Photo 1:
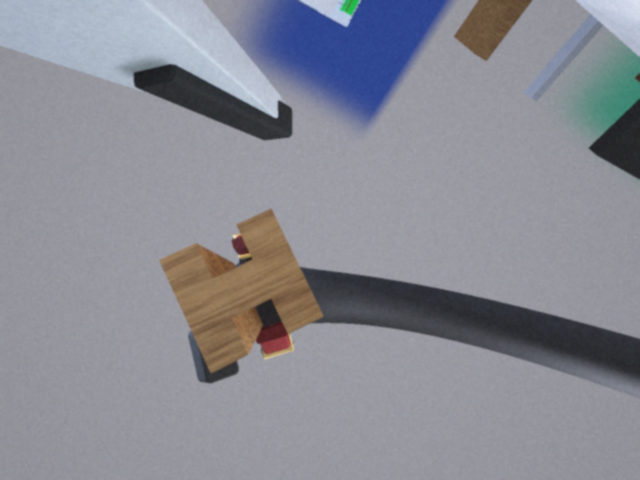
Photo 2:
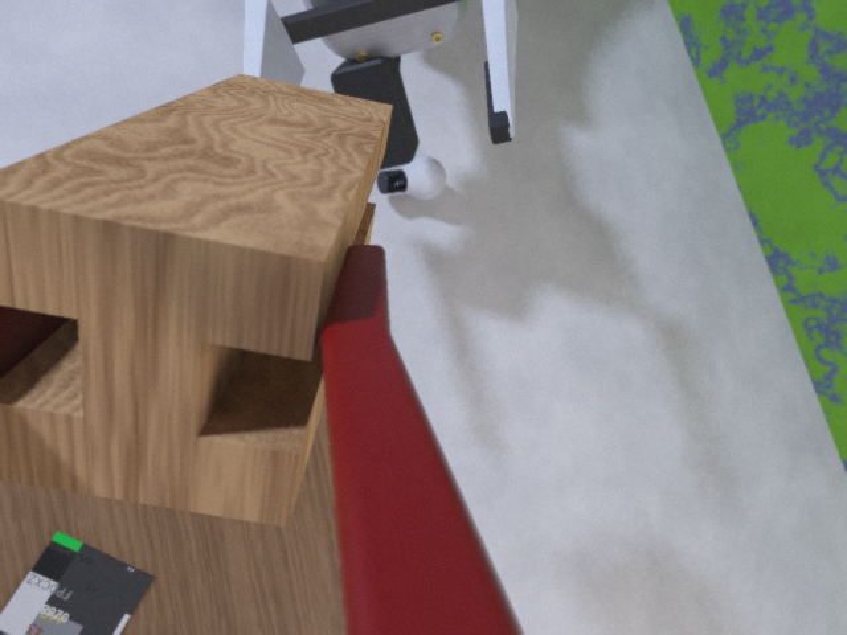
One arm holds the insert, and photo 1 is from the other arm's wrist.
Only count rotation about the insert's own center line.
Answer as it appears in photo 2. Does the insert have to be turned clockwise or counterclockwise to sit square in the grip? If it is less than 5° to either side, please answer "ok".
counterclockwise
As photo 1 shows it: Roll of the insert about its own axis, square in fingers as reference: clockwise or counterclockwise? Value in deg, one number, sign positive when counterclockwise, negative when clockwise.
11
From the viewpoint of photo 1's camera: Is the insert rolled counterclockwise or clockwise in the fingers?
counterclockwise
